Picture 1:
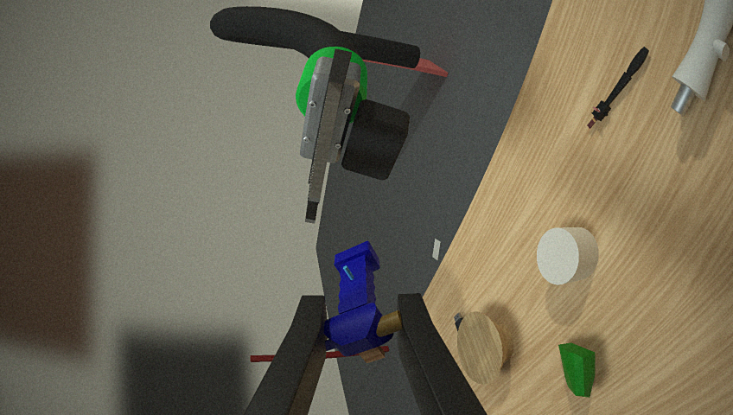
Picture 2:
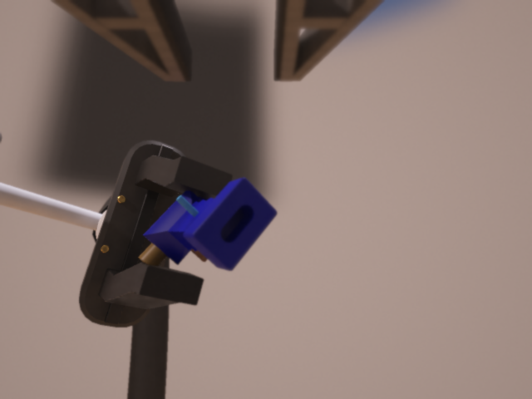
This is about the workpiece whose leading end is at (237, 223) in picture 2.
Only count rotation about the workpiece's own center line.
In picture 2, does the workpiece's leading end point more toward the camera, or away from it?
Toward

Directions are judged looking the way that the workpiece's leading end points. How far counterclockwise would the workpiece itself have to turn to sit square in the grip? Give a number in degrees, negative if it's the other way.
-26

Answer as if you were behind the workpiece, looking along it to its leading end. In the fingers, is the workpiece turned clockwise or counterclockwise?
Counterclockwise

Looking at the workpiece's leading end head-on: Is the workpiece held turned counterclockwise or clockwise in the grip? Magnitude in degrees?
Clockwise, 26°
